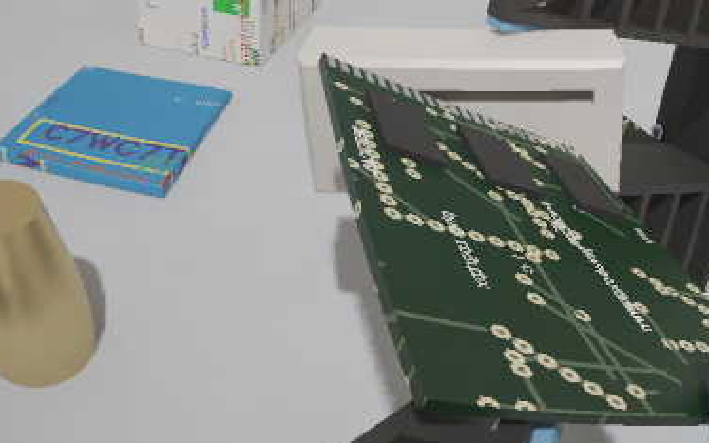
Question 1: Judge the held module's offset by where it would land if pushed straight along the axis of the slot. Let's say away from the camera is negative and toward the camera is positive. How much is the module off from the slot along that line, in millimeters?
+3.9 mm

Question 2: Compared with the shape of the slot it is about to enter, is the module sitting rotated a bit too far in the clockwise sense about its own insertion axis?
Yes

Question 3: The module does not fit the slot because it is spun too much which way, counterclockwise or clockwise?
clockwise

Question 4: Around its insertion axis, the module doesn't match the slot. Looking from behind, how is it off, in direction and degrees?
Clockwise by 28.6°

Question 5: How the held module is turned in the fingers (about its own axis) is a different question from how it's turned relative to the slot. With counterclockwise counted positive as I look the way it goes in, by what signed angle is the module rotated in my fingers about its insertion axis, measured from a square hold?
-28.9°

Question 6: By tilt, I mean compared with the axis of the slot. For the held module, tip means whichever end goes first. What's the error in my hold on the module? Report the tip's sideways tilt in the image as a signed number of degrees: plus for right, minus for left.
-16.8°

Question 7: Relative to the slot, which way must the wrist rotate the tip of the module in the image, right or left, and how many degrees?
Right, 16.8 degrees
